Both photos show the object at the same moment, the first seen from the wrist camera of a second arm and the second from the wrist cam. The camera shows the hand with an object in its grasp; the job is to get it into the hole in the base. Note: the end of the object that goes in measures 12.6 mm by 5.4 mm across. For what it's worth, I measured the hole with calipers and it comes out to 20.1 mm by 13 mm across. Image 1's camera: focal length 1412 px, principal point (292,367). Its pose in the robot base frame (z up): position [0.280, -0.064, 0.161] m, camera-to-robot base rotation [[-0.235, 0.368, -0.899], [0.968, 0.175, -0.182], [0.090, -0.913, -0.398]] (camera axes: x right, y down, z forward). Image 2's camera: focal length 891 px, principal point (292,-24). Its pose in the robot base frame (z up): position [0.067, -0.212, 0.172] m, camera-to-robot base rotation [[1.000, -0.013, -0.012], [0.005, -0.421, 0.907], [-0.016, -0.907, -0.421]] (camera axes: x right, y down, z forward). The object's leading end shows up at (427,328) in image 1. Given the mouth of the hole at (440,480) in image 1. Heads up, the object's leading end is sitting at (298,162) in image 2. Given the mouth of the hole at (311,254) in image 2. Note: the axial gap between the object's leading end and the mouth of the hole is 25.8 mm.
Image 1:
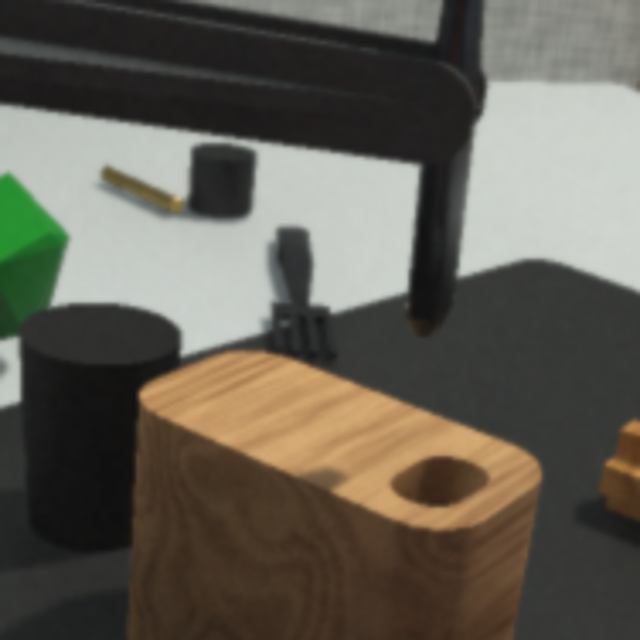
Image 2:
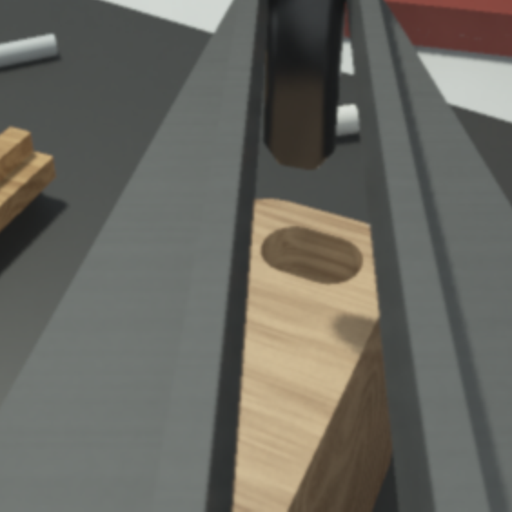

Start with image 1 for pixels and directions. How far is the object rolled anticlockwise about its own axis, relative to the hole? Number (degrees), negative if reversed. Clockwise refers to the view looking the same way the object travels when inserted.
11

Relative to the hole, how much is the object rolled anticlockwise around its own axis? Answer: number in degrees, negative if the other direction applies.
11

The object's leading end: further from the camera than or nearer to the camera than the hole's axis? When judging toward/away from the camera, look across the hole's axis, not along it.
further

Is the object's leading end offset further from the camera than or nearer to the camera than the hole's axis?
further

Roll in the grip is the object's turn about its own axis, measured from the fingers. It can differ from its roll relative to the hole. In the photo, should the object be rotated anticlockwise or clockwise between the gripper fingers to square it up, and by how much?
It should be rotated 12° anticlockwise between the fingers.

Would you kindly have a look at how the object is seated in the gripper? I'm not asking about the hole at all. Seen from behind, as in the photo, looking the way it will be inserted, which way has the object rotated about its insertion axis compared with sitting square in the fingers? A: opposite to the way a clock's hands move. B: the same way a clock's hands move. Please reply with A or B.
B

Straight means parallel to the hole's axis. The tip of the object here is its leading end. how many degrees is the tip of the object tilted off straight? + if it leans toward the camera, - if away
-3°

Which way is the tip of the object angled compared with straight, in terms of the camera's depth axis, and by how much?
Away from the camera, 3°

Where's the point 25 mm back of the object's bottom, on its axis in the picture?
(443,182)

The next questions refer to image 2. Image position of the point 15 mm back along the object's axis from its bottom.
(301,89)

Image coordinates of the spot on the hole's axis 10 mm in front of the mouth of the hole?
(311,212)

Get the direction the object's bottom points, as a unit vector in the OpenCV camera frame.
[-0.04, 0.90, 0.44]

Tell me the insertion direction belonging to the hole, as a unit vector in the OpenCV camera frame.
[0.02, 0.91, 0.42]

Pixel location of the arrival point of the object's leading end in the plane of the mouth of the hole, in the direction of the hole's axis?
(299,276)

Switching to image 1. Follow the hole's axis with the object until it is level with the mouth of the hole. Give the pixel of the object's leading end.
(408,468)

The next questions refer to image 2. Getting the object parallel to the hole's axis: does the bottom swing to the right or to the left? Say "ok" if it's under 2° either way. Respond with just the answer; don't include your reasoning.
right

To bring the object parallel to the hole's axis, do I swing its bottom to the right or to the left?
right
